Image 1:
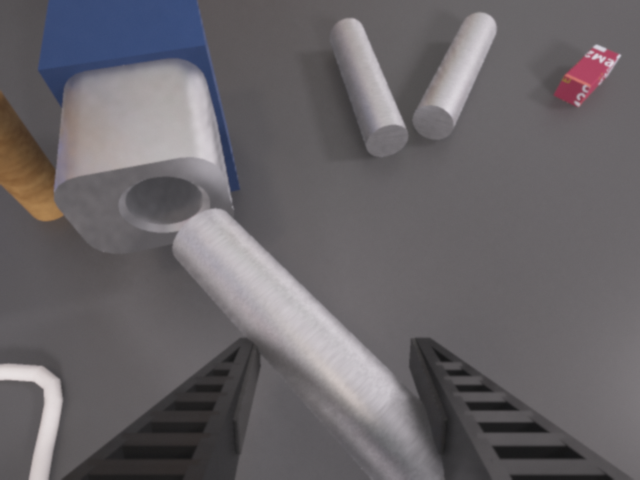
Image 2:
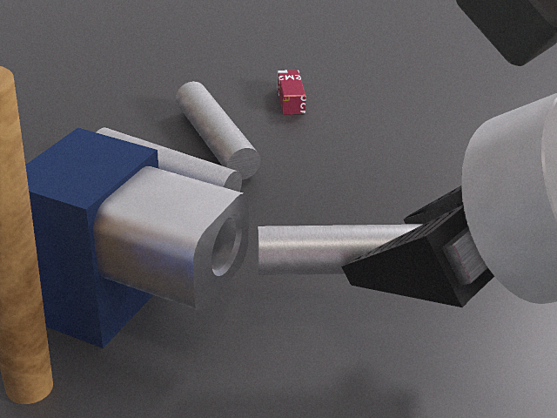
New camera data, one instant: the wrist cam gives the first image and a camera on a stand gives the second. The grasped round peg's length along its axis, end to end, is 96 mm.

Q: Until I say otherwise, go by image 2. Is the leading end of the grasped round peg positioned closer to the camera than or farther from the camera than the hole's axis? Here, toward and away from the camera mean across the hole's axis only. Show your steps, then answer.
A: Image 2: tip at (258, 250), hole at (227, 245)
Image 1: tip at (202, 236), hole at (166, 206)
Let g be the gap along the axis, d the offset away from image 2's camera, and s the offset downward in image 2
s ≈ -1.8 mm
In image 2 it looks 14.0 mm out along the axis: 0.92 g + 0.39 d = 14.0
In image 1 it looks 10.6 mm across the axis (right is positive): 0.89 d - 0.45 s = 10.6
Solving: g = 10.6 mm, d = 11.0 mm
Answer: Farther
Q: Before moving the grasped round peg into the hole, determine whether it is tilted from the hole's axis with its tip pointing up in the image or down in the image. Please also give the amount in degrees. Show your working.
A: Tip at (258, 250)
30 mm back along its center line: (324, 249)
If it were straight, that would be at (319, 269)
The difference has a component of 21.0 px up in the image
At about 2.26 px/mm, that's 21.0 / 2.26 = 9.3 mm
Its tail end leans asin(9.3 / 30) = 18° that way, so its tip points down in the image
Answer: Down, 18°
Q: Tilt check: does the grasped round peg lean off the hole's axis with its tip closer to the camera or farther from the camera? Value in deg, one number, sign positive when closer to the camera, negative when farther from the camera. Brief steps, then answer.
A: If it were straight, the grasped round peg would be seen about 69° from end-on
It's seen about 92° from end-on
Its tail end leans 92 - 69 = 23° farther from the camera, so its tip points closer to the camera
Answer: +23
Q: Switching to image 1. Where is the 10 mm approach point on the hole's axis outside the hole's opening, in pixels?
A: (168, 231)
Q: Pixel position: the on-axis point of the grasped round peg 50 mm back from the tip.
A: (304, 343)
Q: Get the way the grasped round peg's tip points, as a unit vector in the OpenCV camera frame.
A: [-0.69, -0.61, 0.40]
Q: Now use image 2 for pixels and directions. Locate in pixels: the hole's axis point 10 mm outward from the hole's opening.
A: (247, 251)
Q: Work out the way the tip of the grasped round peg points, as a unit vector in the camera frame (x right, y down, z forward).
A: [-1.00, 0.01, -0.05]
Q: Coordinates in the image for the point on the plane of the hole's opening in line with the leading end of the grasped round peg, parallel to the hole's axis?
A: (237, 244)
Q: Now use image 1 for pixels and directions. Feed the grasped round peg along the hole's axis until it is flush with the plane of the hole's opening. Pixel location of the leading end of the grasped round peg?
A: (199, 211)
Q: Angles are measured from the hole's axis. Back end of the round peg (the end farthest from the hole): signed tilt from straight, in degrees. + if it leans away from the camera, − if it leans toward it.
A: -6°
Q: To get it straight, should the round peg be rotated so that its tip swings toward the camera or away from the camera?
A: Toward the camera
